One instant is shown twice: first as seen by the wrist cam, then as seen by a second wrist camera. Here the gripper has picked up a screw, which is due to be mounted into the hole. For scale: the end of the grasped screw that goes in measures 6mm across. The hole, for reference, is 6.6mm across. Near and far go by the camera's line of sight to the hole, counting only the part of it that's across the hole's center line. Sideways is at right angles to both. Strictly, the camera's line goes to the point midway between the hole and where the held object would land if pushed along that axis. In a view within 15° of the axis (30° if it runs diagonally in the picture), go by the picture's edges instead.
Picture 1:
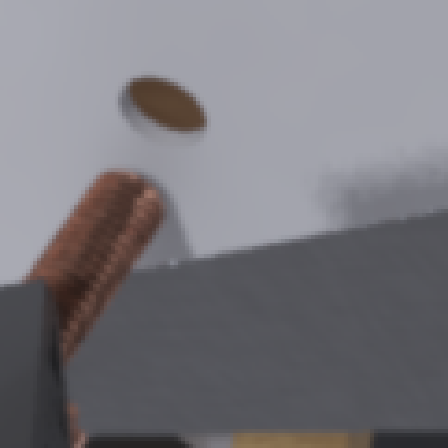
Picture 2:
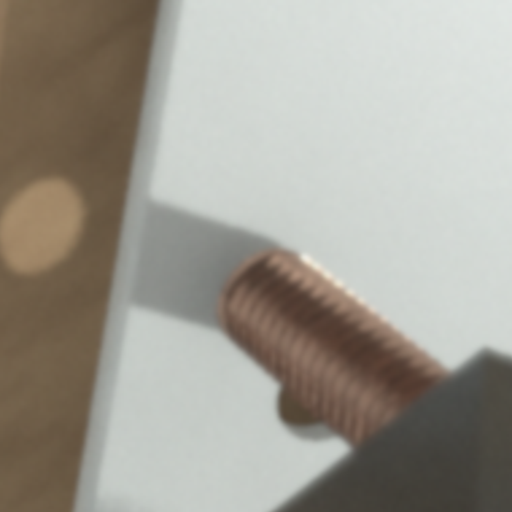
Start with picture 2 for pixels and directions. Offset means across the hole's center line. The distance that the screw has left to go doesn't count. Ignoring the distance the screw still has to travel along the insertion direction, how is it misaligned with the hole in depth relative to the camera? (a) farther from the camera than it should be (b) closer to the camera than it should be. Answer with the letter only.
b
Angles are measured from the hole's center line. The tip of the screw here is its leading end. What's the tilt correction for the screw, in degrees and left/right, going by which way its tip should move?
4° right
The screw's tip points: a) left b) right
a
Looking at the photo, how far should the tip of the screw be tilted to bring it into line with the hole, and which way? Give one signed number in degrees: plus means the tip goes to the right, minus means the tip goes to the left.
4°
